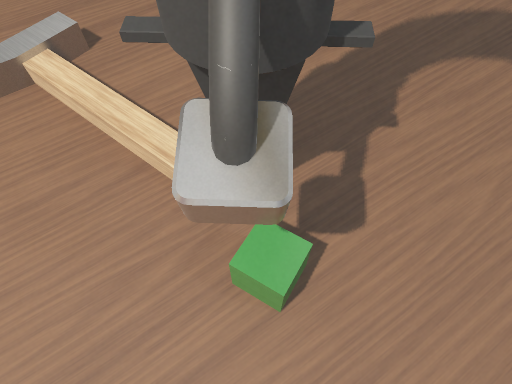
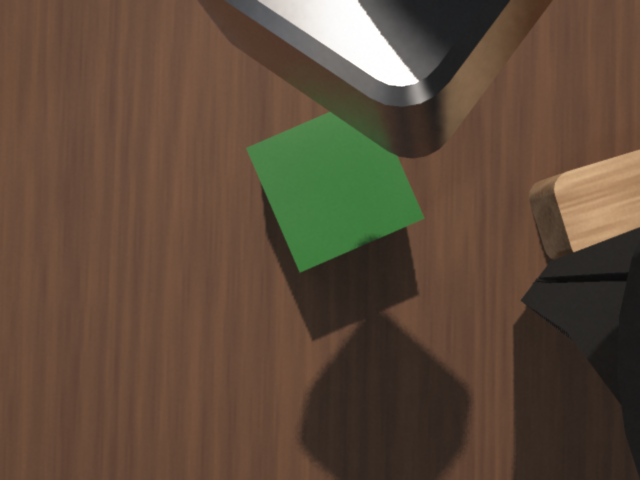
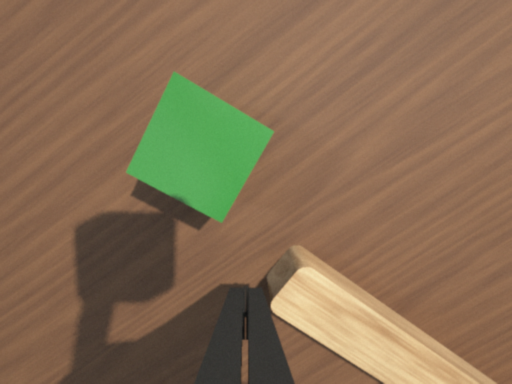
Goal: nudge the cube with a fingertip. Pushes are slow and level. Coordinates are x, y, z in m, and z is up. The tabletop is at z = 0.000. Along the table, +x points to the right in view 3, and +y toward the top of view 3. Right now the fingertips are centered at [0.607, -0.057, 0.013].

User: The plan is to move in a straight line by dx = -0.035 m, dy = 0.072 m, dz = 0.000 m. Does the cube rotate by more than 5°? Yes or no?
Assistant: Yes

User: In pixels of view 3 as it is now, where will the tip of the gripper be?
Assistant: [160, 148]

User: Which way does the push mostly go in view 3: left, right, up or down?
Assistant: up

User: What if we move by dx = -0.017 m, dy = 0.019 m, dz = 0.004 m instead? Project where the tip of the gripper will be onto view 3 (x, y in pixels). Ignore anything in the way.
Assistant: [207, 267]
